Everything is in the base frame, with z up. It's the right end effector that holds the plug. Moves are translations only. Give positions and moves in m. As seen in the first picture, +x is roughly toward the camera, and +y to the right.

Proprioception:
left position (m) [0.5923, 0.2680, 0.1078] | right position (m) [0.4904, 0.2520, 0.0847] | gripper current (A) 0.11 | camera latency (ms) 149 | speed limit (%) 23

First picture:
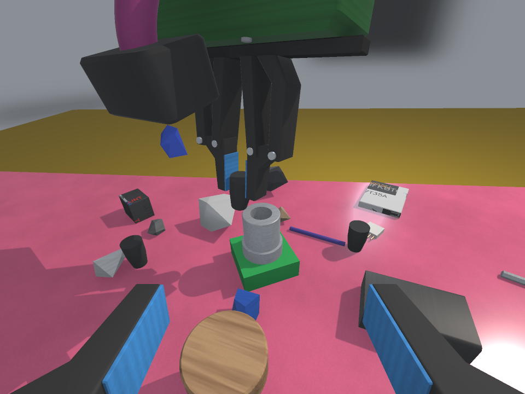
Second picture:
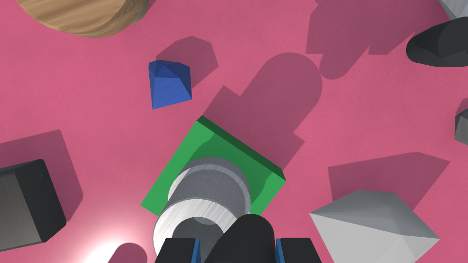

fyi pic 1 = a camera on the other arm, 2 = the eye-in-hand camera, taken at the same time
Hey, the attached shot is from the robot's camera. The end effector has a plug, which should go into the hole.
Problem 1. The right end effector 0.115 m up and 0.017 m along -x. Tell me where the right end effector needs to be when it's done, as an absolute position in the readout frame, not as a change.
[0.4734, 0.2520, 0.1997]
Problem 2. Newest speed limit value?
23%
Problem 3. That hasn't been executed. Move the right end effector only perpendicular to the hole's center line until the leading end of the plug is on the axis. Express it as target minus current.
[0.0050, 0.0161, 0.0000]
